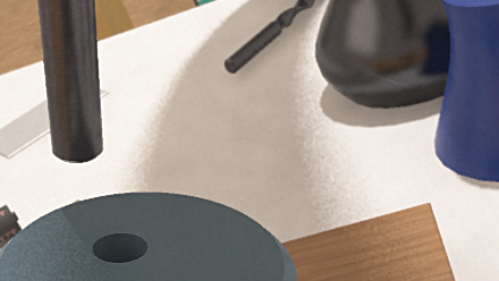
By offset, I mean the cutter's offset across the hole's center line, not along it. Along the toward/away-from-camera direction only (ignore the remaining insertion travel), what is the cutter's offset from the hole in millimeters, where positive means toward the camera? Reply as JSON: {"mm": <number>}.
{"mm": -16.4}
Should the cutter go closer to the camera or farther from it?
Closer
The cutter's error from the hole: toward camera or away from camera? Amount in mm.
Away from camera, 16.4 mm.
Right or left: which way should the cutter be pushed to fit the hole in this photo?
It should be pushed to the right.
